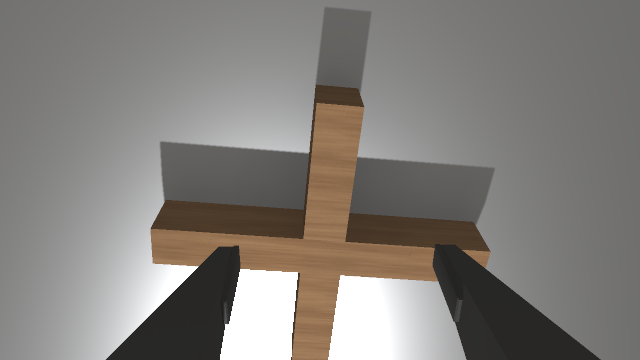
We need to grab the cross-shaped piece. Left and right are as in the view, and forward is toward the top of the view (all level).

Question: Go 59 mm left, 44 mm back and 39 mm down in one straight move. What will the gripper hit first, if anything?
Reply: Nothing
